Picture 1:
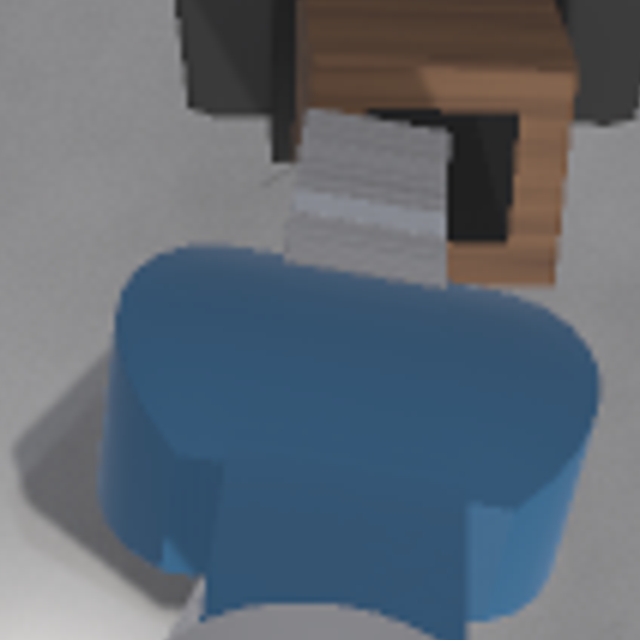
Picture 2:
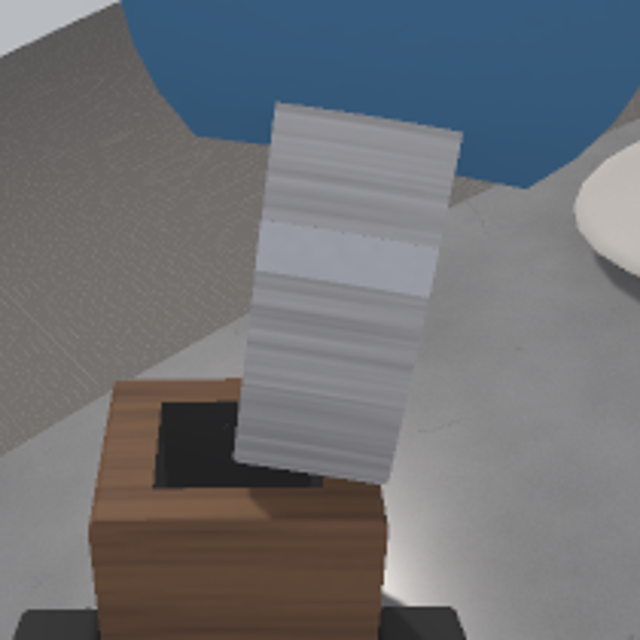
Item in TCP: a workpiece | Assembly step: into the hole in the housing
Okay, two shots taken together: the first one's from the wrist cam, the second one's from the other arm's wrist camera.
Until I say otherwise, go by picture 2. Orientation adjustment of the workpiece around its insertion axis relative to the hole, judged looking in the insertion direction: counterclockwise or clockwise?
counterclockwise
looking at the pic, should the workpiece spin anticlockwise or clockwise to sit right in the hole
anticlockwise
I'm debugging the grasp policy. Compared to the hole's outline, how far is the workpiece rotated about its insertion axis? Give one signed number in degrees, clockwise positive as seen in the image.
7°
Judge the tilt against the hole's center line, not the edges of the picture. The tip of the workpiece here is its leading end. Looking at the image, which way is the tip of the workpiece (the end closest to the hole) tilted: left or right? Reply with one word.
left
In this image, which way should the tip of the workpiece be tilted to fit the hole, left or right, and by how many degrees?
Right, 6 degrees
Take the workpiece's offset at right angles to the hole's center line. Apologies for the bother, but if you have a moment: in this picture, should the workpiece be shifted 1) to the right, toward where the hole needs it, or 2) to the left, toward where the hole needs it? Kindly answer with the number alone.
2
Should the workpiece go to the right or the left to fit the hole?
It should go to the left.
